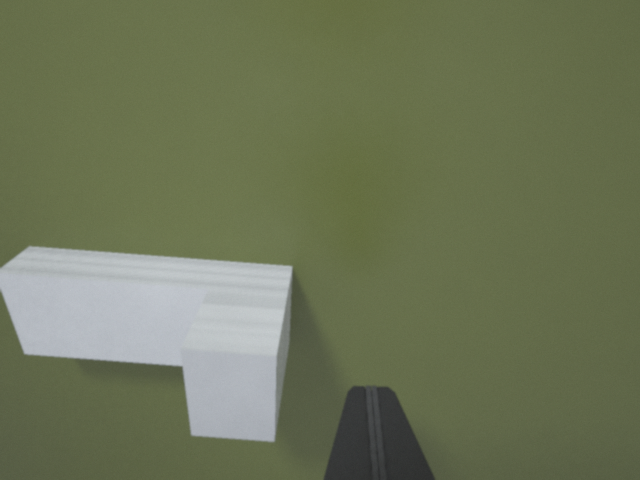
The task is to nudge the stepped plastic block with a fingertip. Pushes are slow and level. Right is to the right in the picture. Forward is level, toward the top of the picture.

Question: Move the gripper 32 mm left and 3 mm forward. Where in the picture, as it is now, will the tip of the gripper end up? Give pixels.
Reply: (245, 379)

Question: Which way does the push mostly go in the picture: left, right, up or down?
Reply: left

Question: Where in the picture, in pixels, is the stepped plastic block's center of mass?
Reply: (180, 324)

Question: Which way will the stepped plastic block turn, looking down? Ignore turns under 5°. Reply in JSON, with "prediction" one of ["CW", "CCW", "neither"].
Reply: {"prediction": "neither"}
